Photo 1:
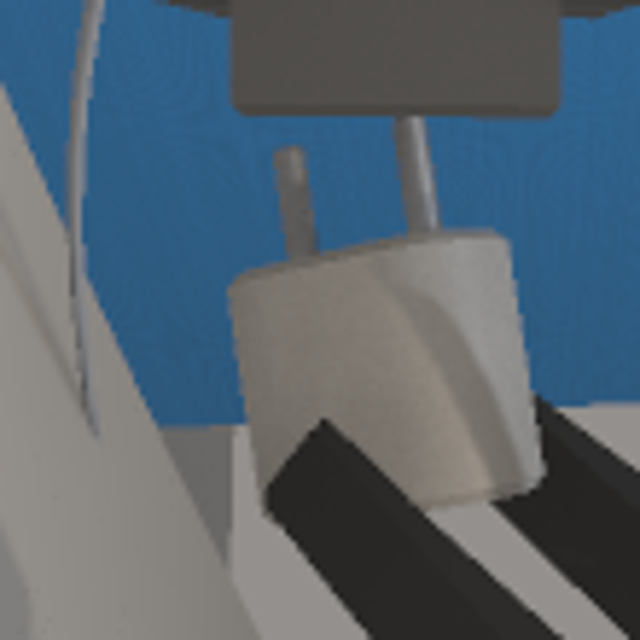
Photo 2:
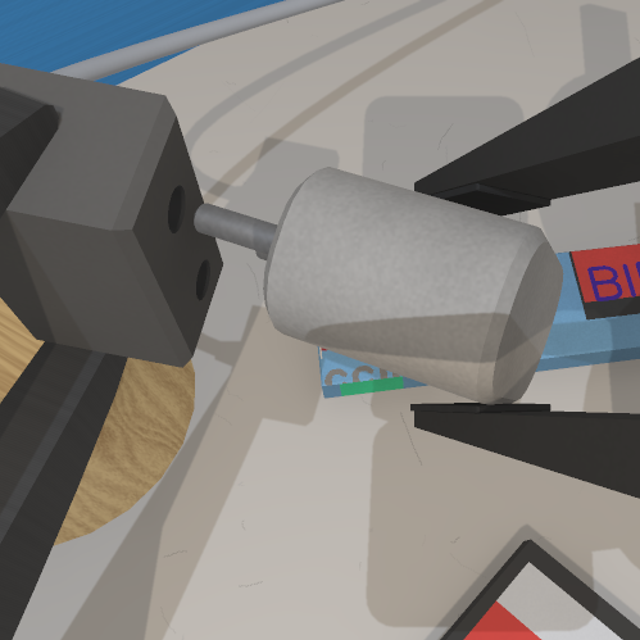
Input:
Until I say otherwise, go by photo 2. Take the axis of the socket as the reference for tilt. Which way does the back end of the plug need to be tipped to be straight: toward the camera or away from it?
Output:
The back end needs to be tipped away from the camera.
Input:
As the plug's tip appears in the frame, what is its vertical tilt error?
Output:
Tip tilted up
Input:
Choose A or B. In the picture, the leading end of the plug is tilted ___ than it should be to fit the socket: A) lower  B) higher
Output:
B
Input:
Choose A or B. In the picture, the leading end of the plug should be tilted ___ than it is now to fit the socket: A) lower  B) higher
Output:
A
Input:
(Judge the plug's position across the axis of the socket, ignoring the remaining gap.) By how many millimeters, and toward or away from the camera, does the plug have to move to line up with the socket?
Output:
9 mm toward the camera.
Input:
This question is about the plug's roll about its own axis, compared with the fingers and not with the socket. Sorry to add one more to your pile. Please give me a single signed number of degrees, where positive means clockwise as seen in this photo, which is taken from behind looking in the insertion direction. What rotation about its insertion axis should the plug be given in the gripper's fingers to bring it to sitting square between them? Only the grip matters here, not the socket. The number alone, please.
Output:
-3
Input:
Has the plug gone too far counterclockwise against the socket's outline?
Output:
Yes
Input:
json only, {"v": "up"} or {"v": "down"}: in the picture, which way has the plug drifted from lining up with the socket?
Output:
{"v": "up"}
